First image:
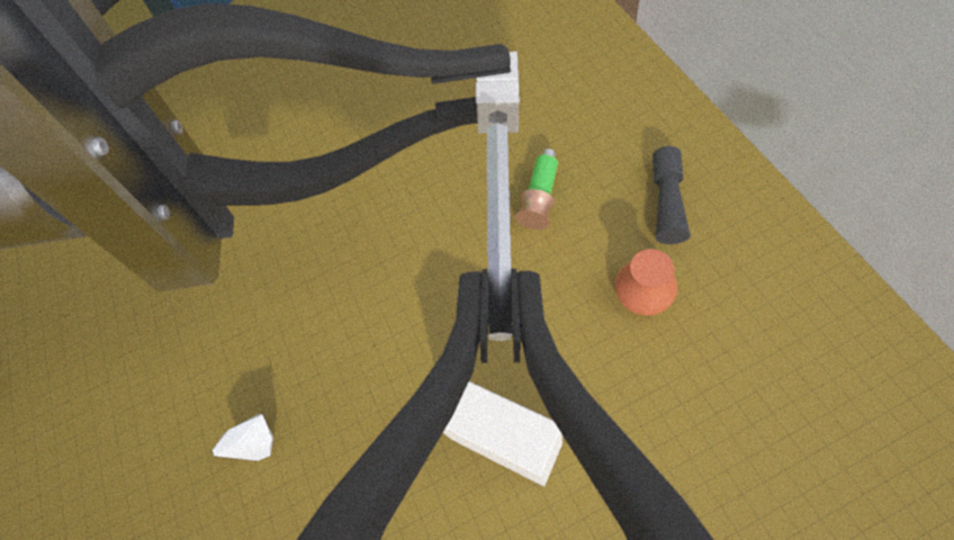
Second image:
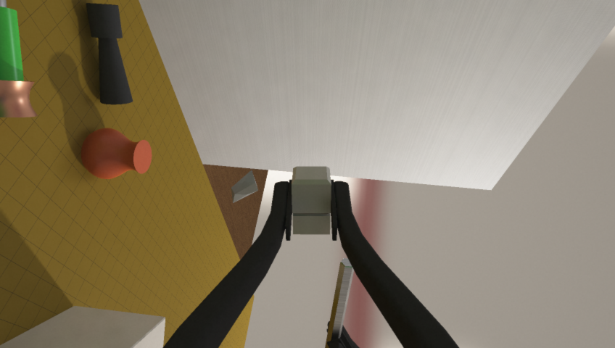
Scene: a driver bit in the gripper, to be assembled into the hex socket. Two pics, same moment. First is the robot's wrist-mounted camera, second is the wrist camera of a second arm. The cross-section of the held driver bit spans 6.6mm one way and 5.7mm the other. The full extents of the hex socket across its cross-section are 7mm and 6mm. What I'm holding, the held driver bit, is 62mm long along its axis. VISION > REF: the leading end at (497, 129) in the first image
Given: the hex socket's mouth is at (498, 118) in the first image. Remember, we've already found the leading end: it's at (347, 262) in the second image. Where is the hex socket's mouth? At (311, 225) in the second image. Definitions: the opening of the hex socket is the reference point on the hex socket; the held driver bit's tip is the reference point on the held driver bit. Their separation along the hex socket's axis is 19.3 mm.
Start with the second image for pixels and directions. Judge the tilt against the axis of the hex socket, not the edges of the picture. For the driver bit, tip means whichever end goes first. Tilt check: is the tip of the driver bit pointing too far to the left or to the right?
right
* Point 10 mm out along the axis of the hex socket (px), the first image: (498, 141)
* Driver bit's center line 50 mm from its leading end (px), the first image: (499, 292)
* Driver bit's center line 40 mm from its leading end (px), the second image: (335, 325)
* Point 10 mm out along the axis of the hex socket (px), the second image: (311, 244)
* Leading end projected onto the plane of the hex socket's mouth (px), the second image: (350, 225)
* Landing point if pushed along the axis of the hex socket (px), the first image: (496, 81)
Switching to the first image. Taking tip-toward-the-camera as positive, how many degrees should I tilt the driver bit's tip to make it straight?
-6.0 degrees
